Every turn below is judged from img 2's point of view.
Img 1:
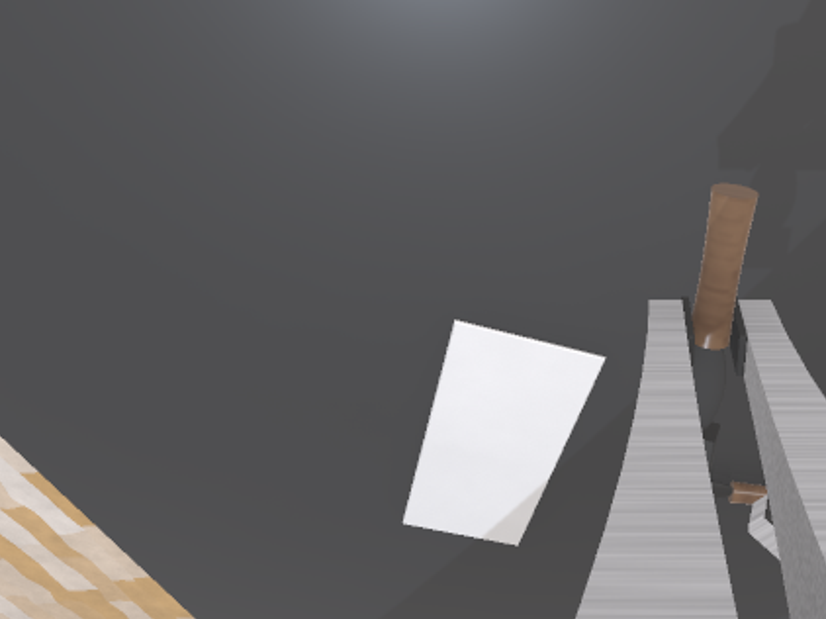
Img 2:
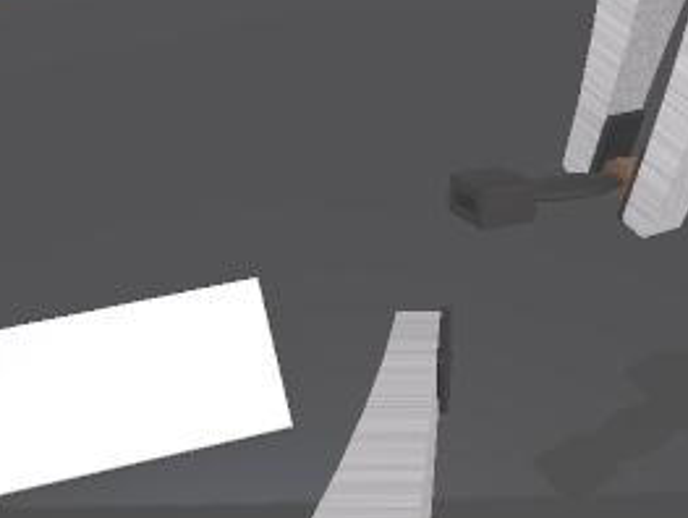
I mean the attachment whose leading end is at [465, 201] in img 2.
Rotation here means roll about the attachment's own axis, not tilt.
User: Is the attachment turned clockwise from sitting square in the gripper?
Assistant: no

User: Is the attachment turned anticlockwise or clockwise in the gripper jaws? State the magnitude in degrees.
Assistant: anticlockwise, 17 degrees
